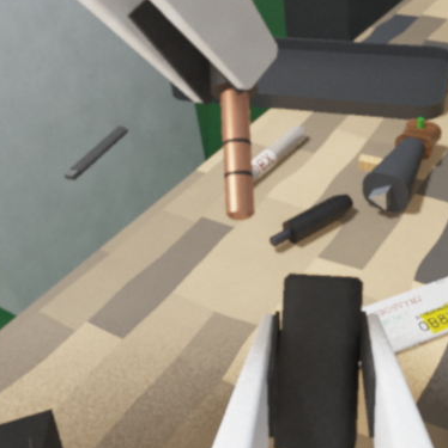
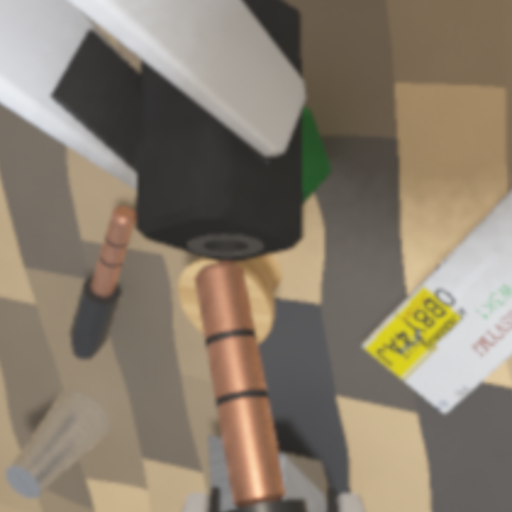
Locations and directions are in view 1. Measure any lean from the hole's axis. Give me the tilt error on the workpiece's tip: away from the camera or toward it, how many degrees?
Toward the camera, 7.6°

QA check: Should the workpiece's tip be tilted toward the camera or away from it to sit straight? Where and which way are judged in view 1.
The tip should be tilted 7.6° away from the camera.

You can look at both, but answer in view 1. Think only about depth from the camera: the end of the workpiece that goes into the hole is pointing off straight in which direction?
Toward the camera

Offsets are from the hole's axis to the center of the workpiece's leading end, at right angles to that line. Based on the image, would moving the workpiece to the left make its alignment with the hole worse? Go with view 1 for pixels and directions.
Yes

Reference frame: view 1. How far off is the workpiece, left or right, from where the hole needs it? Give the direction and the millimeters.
21.3 mm left

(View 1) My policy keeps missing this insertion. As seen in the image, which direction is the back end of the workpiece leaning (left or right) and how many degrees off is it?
Left, 7.4 degrees

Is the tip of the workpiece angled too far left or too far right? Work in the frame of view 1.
Too far right

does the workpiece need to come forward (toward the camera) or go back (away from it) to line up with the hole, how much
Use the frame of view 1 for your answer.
back, 18.4 mm
